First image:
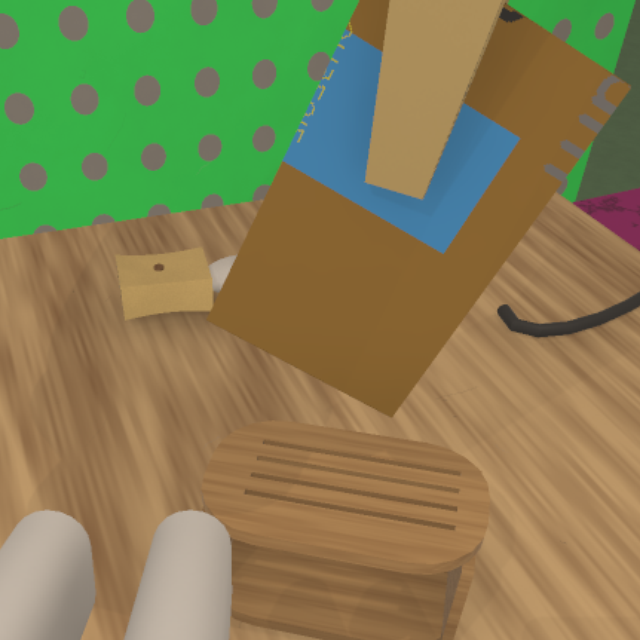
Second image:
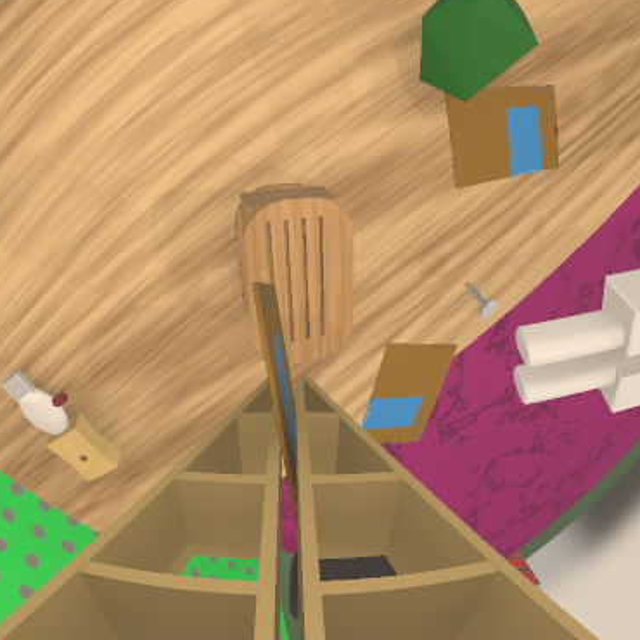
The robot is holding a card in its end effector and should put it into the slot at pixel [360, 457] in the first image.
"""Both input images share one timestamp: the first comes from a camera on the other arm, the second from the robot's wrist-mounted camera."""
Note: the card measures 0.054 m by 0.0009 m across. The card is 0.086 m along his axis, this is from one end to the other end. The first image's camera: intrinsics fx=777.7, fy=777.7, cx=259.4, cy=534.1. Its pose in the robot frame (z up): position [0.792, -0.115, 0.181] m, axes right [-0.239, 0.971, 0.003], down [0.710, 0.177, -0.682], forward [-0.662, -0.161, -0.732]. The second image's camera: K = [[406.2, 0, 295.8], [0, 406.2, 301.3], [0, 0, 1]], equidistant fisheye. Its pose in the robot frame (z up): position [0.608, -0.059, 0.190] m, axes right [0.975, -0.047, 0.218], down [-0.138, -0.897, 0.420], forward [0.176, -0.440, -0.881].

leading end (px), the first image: [301, 369]
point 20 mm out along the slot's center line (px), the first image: [367, 398]
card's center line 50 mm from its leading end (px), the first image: [409, 188]
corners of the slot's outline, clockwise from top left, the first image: [265, 439], [459, 471], [458, 475], [264, 444]
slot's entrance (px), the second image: [272, 286]
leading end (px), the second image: [285, 356]
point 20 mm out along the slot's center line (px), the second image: [281, 307]
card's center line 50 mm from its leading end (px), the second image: [284, 389]
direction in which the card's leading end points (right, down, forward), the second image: [-0.02, -0.03, 1.00]
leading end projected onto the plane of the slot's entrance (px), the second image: [274, 324]
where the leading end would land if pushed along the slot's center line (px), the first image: [297, 445]
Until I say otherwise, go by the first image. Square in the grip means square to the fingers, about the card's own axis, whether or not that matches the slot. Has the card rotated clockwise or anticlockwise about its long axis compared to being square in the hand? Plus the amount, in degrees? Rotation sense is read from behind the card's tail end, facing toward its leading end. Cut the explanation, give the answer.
anticlockwise, 10 degrees
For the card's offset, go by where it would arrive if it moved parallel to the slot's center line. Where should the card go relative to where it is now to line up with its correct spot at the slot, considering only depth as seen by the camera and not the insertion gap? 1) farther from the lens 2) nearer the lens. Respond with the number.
2
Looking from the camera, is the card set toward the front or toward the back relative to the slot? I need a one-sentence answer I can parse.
It is set toward the back.
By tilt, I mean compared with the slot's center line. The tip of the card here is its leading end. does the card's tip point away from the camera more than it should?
no
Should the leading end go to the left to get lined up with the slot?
no
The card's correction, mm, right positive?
17.6 mm
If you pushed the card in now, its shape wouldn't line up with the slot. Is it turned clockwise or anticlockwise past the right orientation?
It's turned anticlockwise past it.
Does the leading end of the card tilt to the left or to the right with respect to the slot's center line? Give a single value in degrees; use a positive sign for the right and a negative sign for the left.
-25
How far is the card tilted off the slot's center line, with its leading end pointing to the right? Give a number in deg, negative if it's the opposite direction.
-25
